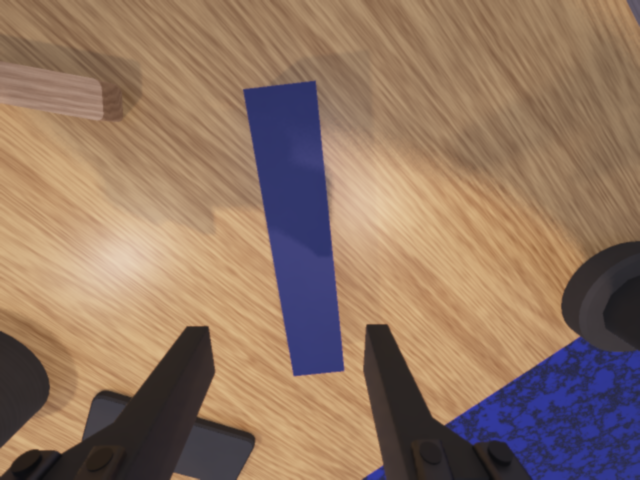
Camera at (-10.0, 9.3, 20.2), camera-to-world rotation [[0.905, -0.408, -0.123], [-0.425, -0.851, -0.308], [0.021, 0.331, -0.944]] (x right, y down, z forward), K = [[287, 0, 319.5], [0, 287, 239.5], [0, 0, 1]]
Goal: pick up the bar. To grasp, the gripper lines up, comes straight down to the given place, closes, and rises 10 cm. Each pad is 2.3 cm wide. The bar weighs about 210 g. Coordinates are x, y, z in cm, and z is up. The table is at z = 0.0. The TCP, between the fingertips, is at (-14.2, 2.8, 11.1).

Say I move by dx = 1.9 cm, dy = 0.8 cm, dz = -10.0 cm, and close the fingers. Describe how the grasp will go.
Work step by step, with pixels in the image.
Open fingertips: (277, 232) and (361, 232)
Their height above the table: 1.1 cm
Way in: a finger hits the bar at (274, 257).
Answer: A finger hits the bar on the way in.
